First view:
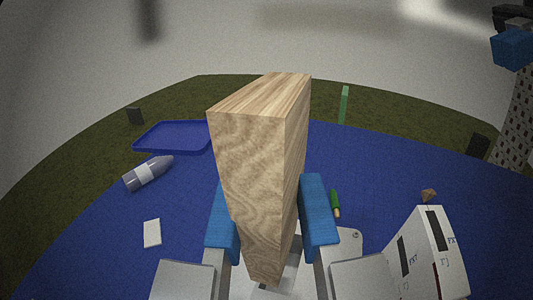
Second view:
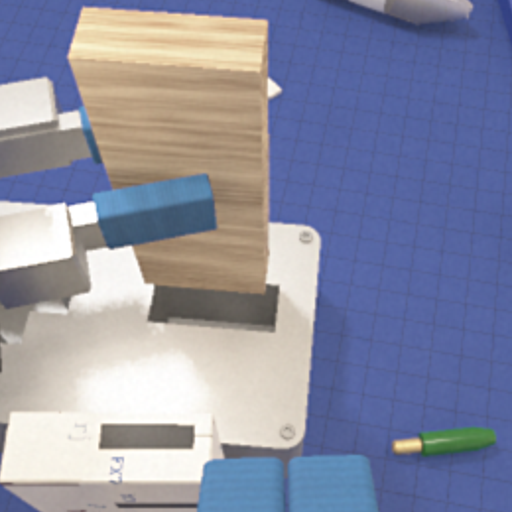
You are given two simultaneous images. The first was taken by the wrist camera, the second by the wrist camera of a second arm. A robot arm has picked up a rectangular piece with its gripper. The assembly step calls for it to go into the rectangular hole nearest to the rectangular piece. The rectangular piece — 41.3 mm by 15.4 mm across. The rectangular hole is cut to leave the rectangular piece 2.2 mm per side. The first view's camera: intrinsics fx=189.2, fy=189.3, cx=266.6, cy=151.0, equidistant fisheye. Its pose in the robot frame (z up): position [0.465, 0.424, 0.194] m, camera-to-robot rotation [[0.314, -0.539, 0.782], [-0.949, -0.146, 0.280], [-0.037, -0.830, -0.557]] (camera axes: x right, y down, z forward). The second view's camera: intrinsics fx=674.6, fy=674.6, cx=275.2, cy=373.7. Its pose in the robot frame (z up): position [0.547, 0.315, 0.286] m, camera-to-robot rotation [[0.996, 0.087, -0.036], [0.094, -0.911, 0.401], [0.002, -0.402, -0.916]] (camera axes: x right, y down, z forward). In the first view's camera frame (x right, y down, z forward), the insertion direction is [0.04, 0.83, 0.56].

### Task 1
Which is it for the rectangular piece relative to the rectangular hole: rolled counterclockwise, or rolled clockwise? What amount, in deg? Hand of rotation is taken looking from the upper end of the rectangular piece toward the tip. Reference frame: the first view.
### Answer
0°

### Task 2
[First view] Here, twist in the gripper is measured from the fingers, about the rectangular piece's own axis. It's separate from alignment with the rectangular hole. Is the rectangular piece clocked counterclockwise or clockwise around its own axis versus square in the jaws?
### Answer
Clockwise
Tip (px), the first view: (275,253)
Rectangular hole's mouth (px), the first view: (284,261)
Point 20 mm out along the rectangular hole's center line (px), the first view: (285,247)
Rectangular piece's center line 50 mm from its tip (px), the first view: (275,198)
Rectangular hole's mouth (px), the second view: (214,303)
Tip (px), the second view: (207,269)
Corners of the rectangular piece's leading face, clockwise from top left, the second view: (151,246), (269,255), (264,294), (144,283)
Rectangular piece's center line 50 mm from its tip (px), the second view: (191,172)
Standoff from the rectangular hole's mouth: 13.3 mm
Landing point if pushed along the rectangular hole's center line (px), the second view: (210,289)
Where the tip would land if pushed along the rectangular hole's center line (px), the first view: (275,261)
